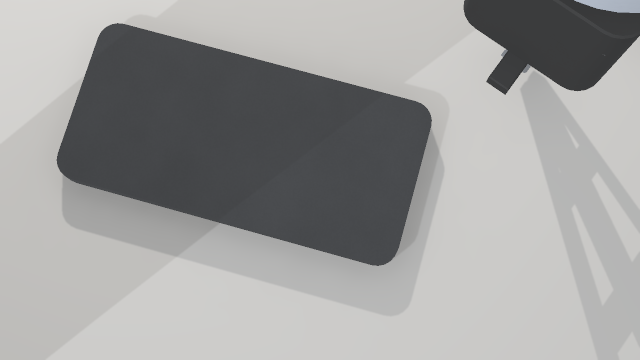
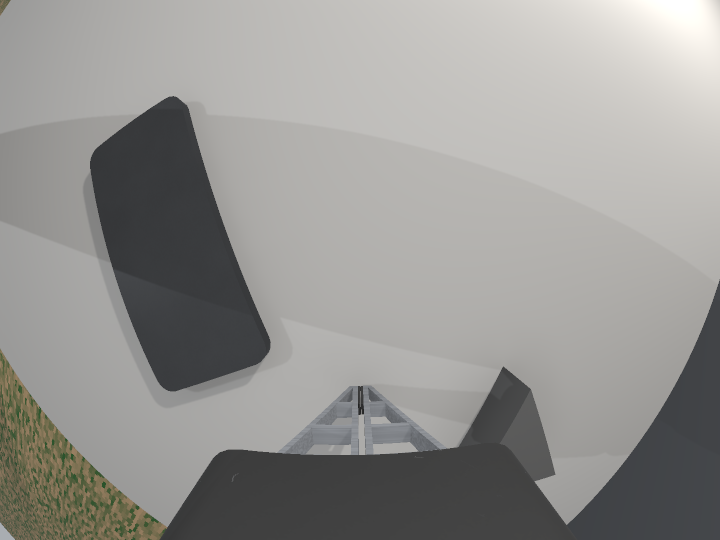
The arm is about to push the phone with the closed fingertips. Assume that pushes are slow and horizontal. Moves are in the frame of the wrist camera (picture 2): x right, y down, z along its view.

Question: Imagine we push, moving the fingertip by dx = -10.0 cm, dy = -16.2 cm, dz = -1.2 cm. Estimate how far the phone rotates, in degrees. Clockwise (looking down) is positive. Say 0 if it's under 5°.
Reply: 0

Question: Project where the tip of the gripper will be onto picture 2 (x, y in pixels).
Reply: [183, 89]
